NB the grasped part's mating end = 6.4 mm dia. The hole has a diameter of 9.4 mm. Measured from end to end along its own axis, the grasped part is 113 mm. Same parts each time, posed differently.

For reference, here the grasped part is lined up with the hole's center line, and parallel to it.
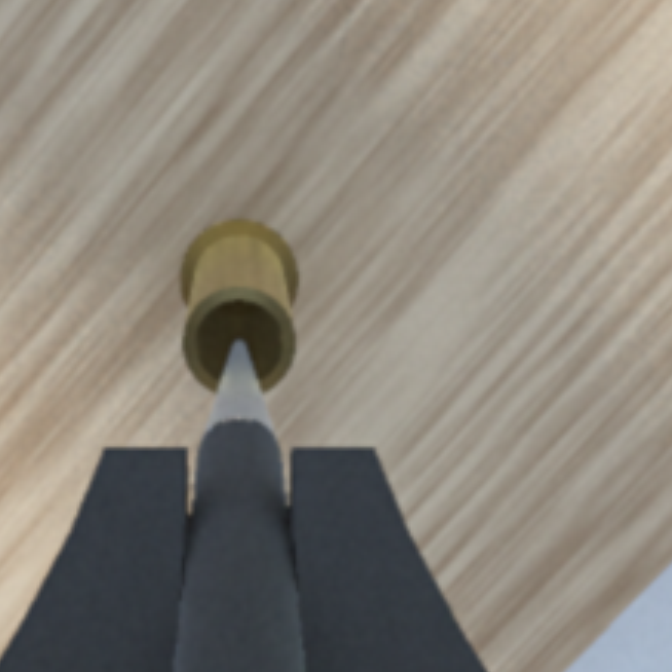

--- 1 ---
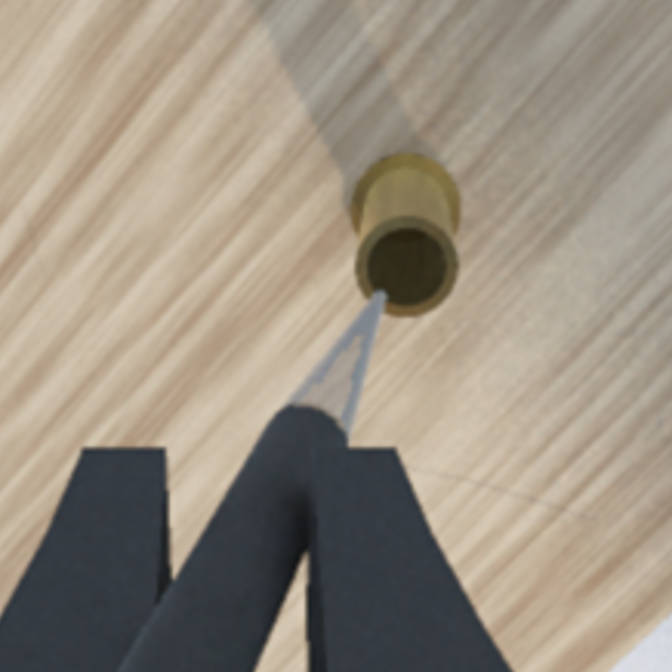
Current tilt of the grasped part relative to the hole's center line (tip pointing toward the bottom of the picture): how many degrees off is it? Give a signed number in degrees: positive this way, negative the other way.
-3
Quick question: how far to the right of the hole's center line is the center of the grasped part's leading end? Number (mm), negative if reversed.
-2.8
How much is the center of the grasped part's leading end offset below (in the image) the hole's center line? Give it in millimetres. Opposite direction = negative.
-1.1
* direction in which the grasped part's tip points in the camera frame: [0.22, -0.34, 0.91]

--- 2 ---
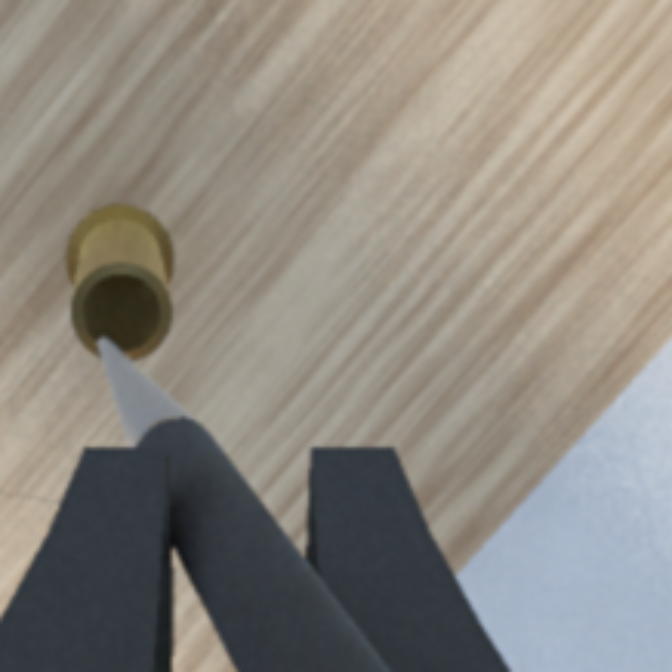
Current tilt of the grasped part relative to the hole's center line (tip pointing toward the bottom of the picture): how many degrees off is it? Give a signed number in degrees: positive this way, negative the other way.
0
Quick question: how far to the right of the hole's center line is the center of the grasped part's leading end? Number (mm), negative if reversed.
-1.9
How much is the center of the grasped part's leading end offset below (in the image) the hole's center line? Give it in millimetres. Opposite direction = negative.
-0.8
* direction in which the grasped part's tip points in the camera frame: [-0.21, -0.26, 0.94]

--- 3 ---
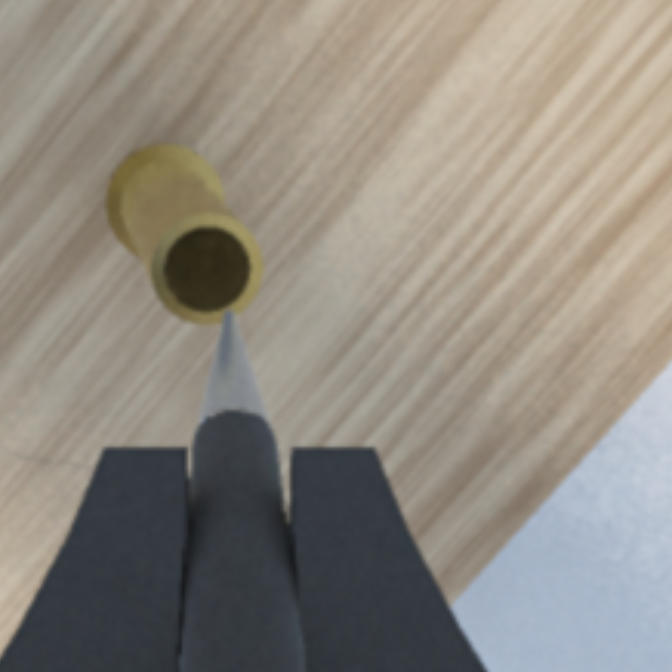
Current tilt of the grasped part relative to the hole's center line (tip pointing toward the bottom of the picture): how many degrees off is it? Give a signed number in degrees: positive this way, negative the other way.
0
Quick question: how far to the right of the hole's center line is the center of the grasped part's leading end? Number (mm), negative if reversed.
1.5
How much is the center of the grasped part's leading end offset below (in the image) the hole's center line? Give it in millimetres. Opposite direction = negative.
3.7
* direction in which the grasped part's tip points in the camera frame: [-0.02, -0.31, 0.95]

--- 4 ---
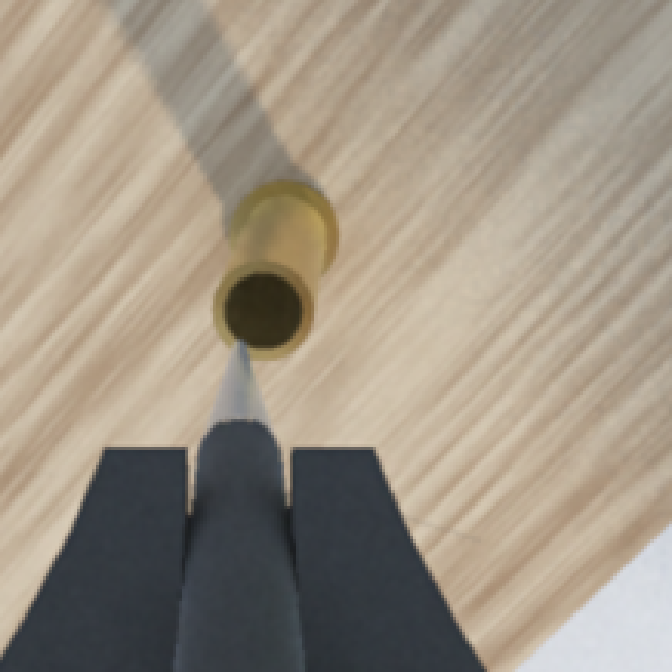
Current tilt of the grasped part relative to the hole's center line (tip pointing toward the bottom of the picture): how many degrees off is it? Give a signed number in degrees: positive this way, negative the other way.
4
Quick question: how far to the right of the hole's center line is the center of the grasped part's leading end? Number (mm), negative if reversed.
-1.2
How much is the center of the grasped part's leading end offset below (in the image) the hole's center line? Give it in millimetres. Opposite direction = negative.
-1.0
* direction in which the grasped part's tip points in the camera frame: [0.00, -0.26, 0.97]

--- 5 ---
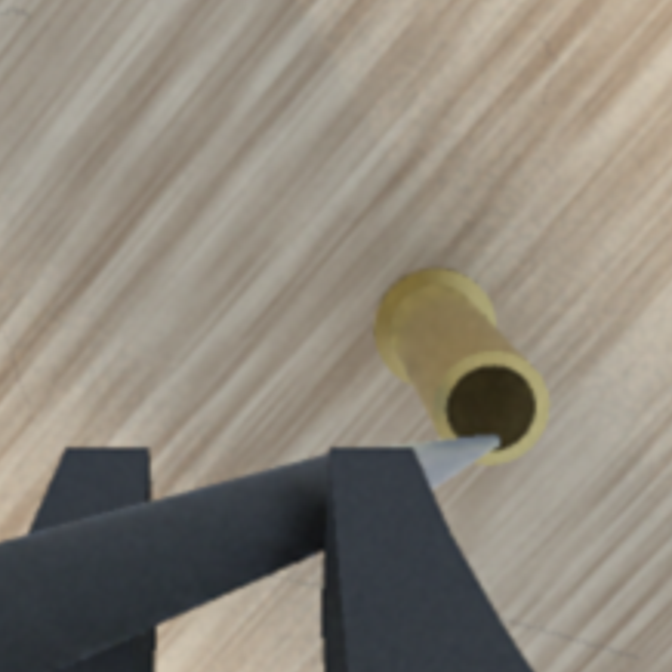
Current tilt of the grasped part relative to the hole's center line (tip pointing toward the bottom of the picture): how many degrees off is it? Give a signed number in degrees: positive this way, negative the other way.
9
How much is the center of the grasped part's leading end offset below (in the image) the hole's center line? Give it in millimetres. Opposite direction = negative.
2.9
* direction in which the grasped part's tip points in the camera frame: [0.40, -0.09, 0.91]

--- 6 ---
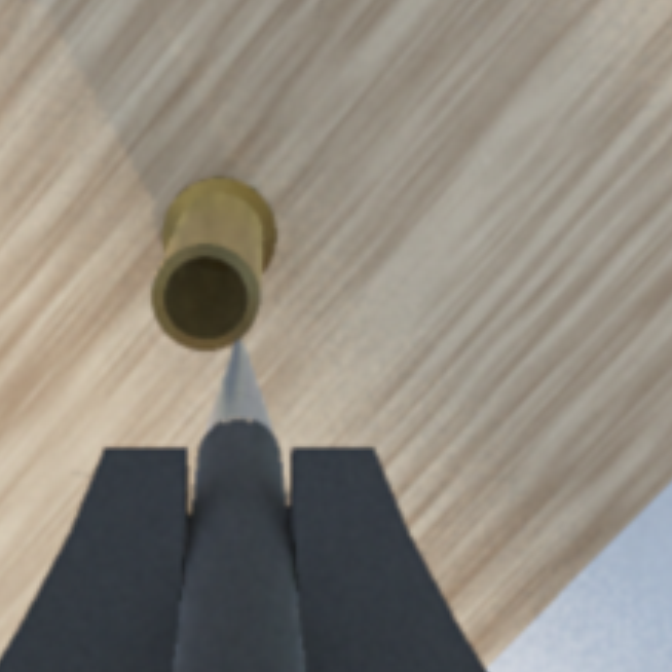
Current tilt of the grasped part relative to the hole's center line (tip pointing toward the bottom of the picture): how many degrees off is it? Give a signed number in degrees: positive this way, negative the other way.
2
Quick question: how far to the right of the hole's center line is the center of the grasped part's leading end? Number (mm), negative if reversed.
3.9
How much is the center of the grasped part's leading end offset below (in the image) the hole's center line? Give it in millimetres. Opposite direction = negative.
3.2
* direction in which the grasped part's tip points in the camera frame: [0.00, -0.26, 0.97]

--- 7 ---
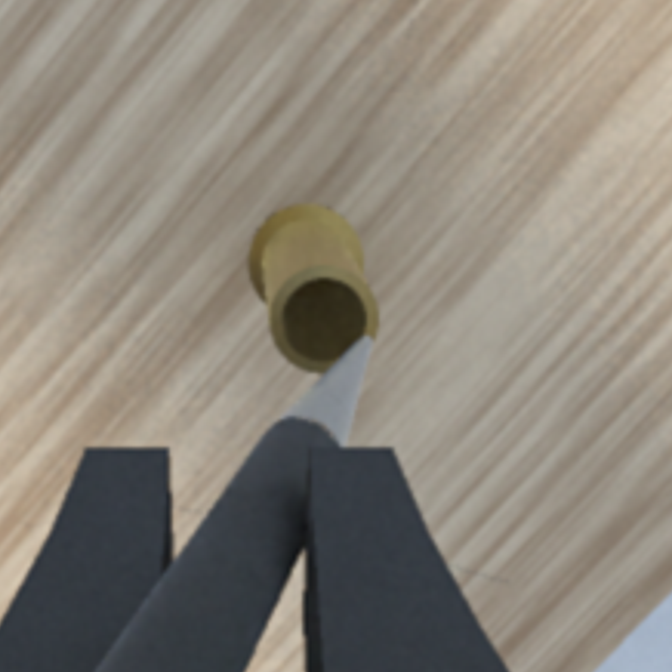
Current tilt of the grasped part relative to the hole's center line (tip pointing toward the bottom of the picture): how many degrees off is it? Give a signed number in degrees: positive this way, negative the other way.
-1
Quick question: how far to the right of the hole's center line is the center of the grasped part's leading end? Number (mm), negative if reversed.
3.9
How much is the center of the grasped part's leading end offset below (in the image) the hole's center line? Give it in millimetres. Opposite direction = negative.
0.7
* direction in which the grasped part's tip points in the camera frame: [0.20, -0.27, 0.94]
